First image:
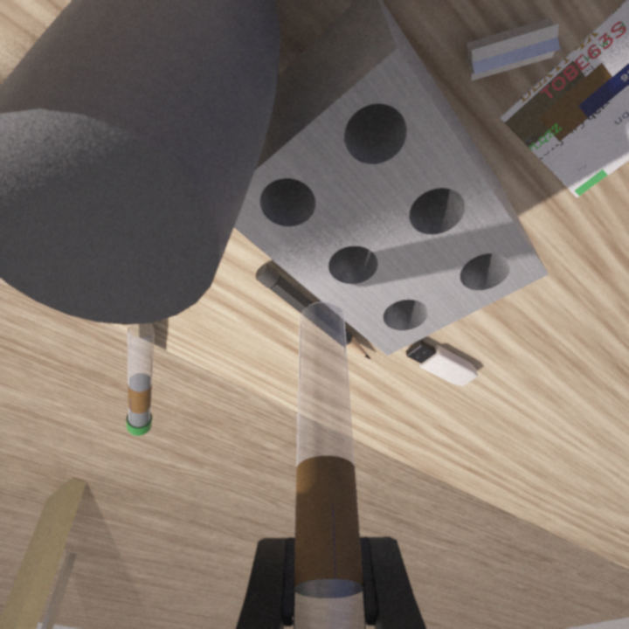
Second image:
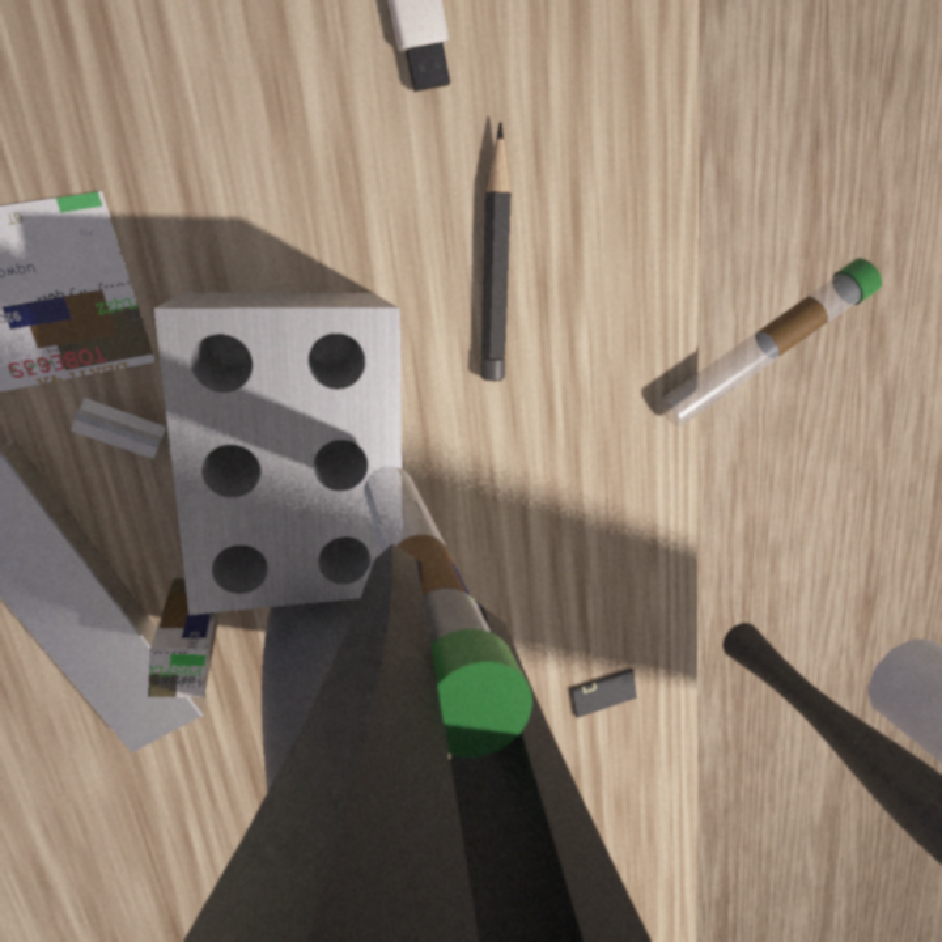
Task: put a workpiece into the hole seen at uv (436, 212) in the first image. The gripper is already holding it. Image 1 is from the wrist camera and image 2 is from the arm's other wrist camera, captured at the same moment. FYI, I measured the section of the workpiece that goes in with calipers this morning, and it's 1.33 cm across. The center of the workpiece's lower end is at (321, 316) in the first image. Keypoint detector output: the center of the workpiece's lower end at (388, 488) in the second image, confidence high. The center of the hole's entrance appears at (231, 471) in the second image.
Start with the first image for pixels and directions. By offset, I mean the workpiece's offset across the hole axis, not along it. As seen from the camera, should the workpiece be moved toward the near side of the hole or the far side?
near
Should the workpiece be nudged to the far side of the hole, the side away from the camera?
No
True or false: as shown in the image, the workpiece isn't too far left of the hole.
False
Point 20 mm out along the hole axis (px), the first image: (451, 256)
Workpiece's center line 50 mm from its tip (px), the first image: (325, 476)
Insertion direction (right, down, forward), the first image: [-0.01, -0.72, 0.70]
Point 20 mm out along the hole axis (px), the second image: (225, 495)
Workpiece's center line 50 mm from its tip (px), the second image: (420, 567)
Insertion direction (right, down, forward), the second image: [-0.24, -0.30, 0.92]
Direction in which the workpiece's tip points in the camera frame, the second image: [-0.24, -0.30, 0.92]
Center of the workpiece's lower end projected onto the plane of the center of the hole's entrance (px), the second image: (381, 470)
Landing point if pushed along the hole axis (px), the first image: (321, 279)
